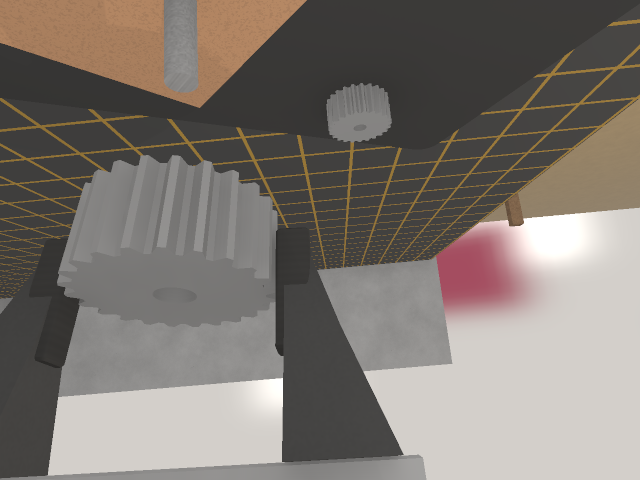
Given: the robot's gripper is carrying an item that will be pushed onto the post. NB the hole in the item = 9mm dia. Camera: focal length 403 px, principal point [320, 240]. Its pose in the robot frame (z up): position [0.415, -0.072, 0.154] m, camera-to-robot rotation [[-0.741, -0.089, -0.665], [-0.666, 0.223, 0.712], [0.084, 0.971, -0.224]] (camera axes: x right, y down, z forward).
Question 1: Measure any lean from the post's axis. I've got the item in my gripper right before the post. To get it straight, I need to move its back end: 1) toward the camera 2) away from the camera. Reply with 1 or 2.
2

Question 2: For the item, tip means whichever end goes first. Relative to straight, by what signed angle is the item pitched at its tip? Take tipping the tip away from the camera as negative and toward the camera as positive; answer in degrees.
-15°

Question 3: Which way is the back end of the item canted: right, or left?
It's canted left.

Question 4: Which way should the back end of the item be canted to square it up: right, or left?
It should be canted right.

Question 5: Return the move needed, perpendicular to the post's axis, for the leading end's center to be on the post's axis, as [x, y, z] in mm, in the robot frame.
[1.7, -2.0, 0.0]

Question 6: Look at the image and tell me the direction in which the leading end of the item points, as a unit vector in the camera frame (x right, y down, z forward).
[-0.05, -0.87, 0.49]

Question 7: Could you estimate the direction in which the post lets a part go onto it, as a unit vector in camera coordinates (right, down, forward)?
[-0.08, -0.97, 0.22]

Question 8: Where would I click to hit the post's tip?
[181, 83]

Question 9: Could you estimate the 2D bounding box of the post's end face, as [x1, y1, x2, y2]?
[164, 72, 198, 92]

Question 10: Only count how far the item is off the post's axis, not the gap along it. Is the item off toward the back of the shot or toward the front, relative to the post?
Toward the back

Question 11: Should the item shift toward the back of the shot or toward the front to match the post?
Toward the front

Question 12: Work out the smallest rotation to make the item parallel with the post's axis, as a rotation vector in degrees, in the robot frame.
[-11, -12, 0]

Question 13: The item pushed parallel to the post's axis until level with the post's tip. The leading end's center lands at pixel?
[184, 89]

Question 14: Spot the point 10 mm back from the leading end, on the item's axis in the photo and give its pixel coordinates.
[180, 254]

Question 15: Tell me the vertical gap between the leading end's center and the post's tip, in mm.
33.9 mm

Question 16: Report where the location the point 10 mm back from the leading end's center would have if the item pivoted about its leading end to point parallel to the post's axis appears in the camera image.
[186, 258]

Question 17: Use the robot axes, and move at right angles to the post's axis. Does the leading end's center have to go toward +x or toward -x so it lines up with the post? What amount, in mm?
+x, 1.7 mm

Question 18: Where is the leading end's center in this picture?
[185, 216]

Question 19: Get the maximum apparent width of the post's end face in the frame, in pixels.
34 px

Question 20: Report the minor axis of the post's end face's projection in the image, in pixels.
19 px
